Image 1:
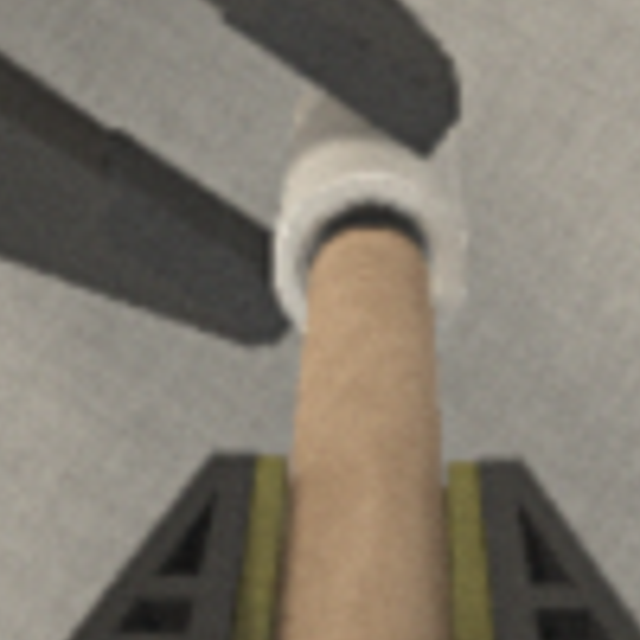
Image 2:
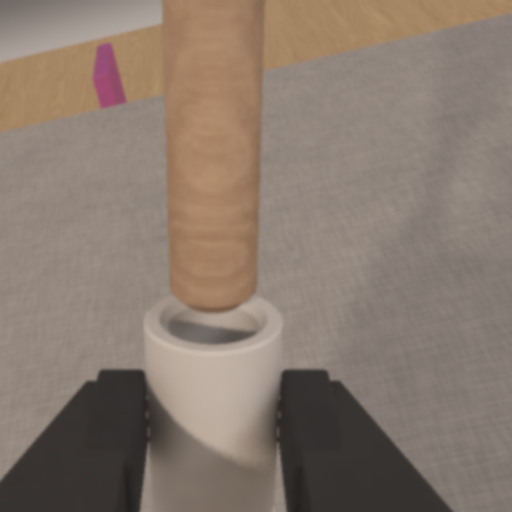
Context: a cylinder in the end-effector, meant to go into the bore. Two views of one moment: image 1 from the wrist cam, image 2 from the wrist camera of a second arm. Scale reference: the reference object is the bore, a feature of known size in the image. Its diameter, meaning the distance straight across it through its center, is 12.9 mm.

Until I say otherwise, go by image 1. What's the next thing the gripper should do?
It's lined up and straight, so push it straight in.
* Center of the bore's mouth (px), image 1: [371, 267]
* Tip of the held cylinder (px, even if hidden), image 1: [370, 278]
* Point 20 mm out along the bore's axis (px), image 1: [369, 354]
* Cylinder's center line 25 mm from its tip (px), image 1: [368, 394]
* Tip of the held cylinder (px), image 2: [213, 300]
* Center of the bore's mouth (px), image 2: [213, 318]
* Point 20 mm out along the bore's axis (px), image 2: [213, 180]
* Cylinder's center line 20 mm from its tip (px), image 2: [213, 158]
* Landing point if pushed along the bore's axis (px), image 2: [213, 318]
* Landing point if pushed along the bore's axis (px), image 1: [371, 267]
